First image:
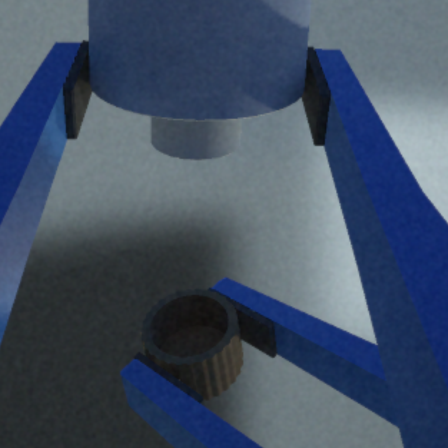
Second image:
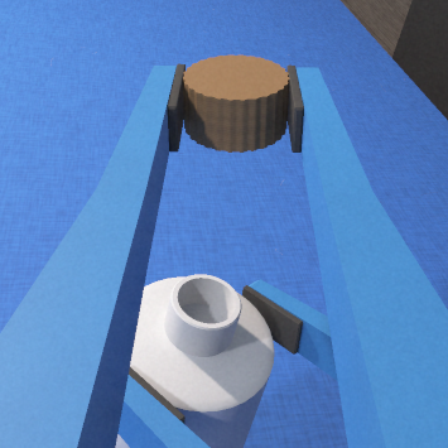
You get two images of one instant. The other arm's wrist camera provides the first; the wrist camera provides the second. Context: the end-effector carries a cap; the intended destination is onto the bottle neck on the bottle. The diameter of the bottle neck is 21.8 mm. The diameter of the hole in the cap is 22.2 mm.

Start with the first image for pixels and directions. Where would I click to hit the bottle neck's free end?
(195, 142)
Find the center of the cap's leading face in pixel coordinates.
(189, 324)
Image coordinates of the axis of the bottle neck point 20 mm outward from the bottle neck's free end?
(193, 215)
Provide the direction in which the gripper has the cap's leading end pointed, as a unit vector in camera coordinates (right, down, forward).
[-0.14, -0.89, -0.43]
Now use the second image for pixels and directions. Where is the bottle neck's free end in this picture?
(206, 299)
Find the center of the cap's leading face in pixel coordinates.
(235, 124)
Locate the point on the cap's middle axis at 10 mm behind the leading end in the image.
(236, 91)
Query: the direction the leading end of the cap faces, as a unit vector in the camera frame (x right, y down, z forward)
[-0.02, 0.90, 0.44]
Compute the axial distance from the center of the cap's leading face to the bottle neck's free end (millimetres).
58 mm
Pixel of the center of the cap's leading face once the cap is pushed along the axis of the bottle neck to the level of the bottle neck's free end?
(193, 285)
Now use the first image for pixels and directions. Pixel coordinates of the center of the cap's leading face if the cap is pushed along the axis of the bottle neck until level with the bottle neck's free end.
(194, 132)
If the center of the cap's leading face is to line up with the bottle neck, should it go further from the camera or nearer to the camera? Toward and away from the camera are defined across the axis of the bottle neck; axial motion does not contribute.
Nearer
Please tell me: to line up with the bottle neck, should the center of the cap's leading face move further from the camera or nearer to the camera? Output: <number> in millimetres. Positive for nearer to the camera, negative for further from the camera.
7
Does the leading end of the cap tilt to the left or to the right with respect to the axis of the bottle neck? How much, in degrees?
Left, 9 degrees
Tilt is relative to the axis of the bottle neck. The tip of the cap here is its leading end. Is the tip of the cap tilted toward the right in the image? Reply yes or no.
no
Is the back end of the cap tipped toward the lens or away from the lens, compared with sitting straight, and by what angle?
Away from the lens, 8°
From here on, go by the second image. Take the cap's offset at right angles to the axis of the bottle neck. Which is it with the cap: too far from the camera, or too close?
Too far from the camera, 4 mm.
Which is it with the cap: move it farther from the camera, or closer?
Move it closer to the camera, 4 mm.
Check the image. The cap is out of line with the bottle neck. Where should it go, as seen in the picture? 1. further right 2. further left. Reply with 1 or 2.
1
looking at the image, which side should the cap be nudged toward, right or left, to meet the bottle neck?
right
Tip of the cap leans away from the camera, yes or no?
Yes
